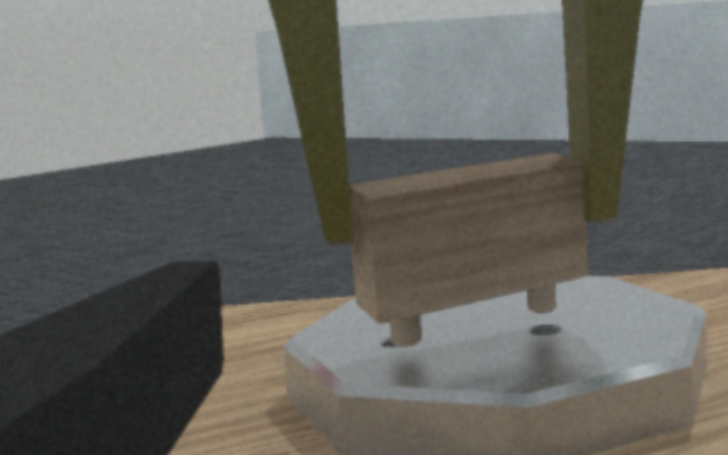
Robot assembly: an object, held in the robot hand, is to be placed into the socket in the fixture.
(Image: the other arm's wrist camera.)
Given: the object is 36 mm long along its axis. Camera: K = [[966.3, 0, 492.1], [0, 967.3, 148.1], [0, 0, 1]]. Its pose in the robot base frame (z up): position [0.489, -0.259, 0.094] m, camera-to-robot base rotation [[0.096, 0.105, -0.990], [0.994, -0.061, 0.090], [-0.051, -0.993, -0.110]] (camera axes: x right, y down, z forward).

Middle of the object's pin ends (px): (476, 324)
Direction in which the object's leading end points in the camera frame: [0.05, 0.98, 0.21]
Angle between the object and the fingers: 6°
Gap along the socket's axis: 3.4 mm
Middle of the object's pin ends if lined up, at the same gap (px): (470, 321)
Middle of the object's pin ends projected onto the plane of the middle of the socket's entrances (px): (477, 339)
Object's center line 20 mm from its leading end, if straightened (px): (472, 240)
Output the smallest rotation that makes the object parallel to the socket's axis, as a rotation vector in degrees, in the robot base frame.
[-1, -5, 0]
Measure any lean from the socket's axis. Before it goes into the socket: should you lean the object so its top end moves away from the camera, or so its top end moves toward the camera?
away
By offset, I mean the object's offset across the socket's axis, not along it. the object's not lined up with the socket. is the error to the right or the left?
to the right
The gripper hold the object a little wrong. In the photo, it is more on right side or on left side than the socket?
Right side
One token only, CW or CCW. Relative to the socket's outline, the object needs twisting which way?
CW
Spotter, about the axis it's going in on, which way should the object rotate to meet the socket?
Clockwise
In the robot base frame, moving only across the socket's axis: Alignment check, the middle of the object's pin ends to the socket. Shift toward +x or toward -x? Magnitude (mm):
3.0 mm -x
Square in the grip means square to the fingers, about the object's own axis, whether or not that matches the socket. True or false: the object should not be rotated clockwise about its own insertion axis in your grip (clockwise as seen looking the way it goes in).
False
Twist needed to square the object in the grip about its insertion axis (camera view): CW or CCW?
CW
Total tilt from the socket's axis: 6°
